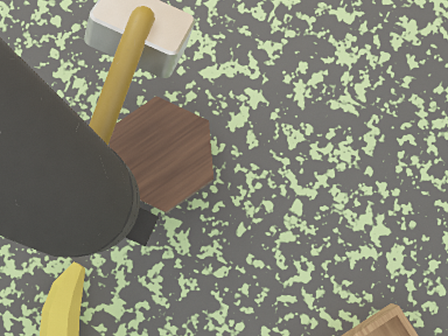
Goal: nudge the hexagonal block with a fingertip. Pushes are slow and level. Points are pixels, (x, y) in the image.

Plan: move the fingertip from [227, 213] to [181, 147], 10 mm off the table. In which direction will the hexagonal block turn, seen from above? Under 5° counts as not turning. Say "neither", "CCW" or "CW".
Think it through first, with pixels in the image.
In the image, it goes mostly up.
The center of mass is at [161, 156].
The push's line passes right of the center of mass.
Pushing up, right of the center of mass, turns it counterclockwise.
Answer: CCW
